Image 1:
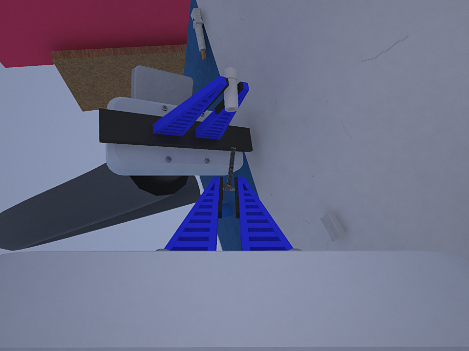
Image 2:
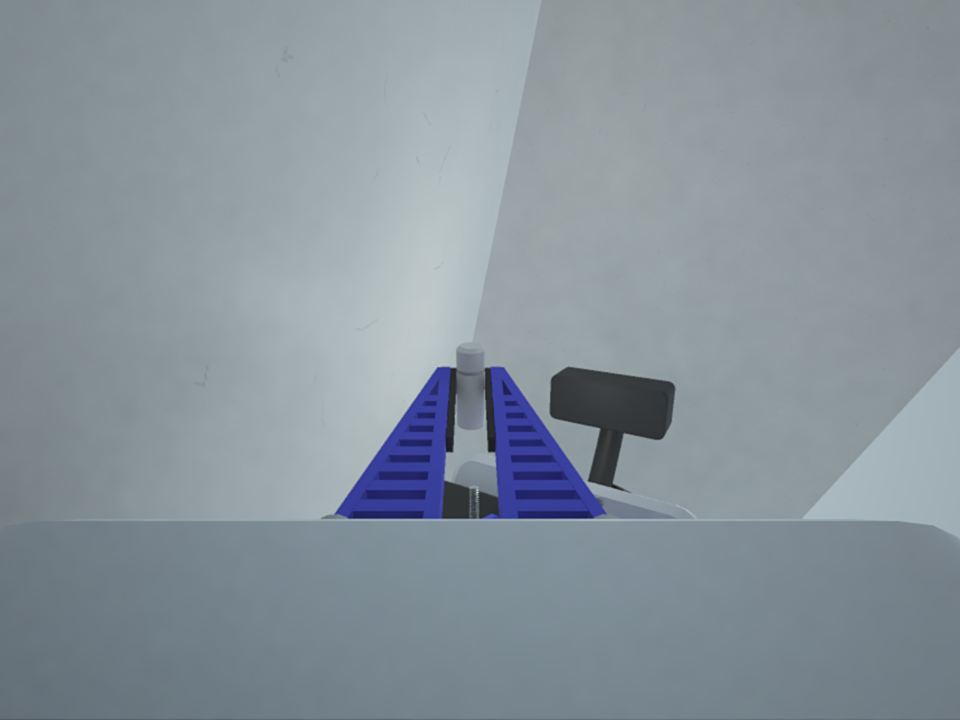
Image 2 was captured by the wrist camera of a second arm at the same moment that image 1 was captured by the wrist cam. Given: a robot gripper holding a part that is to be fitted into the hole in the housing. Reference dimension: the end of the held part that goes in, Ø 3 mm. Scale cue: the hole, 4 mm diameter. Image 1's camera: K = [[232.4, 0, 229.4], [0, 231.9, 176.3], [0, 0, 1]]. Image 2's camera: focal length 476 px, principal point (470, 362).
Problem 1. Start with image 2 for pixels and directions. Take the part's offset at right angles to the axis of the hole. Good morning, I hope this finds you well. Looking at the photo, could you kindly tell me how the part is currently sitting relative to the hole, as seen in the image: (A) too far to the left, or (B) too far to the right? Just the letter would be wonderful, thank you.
B
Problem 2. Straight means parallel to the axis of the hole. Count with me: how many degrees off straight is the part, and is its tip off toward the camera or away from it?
17 degrees, away from the camera.
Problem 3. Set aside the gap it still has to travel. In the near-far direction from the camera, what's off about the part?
It's too far from the camera.
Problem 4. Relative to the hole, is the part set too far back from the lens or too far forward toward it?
Too far back from the lens, 2 mm.
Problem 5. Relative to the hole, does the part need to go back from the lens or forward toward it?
Forward toward the lens, 2 mm.
